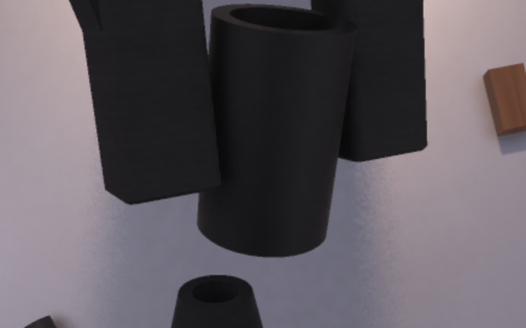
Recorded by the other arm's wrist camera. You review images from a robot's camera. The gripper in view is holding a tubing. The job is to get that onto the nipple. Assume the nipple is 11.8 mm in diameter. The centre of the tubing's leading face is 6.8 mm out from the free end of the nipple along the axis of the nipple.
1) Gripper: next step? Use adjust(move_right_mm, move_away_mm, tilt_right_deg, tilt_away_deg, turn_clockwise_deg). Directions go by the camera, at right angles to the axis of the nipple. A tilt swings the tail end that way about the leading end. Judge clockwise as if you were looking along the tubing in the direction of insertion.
adjust(-5.9, -3.8, -6, 3, 0)
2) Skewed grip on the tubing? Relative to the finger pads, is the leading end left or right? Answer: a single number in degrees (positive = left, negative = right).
5
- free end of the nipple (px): (215, 291)
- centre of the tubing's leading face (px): (261, 227)
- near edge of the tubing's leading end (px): (264, 258)
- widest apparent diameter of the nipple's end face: 75 px
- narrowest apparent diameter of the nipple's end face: 35 px
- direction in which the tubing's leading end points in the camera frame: [-0.10, 0.90, 0.42]
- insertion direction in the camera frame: [0.00, 0.92, 0.38]
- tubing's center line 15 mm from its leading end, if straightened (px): (260, 109)
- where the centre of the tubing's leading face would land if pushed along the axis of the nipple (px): (262, 276)
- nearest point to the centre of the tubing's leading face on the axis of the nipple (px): (213, 241)
